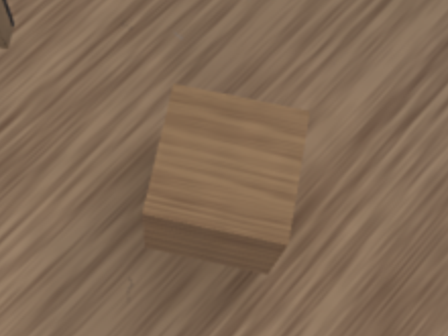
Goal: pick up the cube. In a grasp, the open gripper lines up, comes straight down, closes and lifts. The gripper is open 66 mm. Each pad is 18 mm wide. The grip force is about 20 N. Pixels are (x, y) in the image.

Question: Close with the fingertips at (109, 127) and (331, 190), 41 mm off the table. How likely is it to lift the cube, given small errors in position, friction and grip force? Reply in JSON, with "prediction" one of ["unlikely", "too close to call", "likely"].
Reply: {"prediction": "too close to call"}
